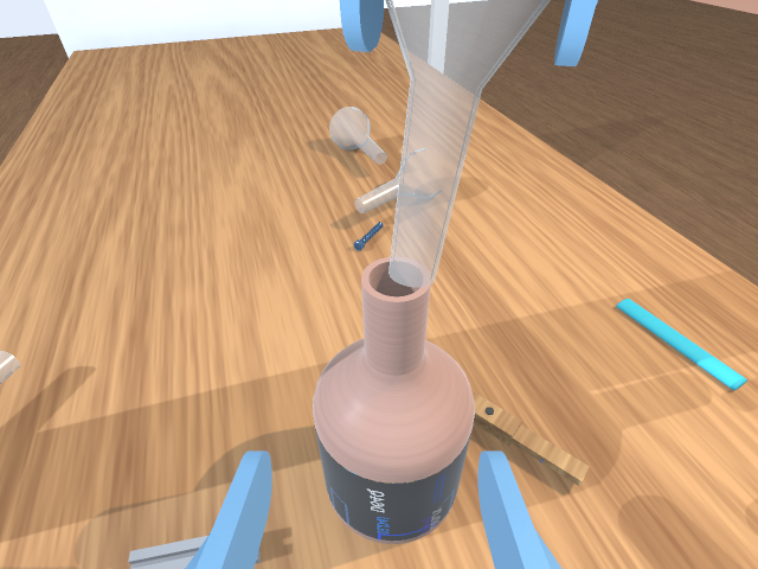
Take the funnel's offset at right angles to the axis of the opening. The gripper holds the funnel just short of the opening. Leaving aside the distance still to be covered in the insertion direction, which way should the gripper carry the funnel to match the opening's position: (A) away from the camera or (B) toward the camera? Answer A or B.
A

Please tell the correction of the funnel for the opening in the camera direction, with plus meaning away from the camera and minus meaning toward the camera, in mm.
+11.5 mm

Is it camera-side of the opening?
Yes.

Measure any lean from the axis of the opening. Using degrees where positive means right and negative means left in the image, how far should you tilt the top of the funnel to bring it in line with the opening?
-7°

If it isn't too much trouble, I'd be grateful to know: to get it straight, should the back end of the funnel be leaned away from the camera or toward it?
Toward

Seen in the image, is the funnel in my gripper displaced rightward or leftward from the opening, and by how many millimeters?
Rightward, 4.0 mm

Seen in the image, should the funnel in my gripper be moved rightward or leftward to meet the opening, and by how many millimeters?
Leftward, 4.0 mm

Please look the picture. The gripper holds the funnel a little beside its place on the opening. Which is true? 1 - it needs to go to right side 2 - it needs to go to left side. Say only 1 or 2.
2
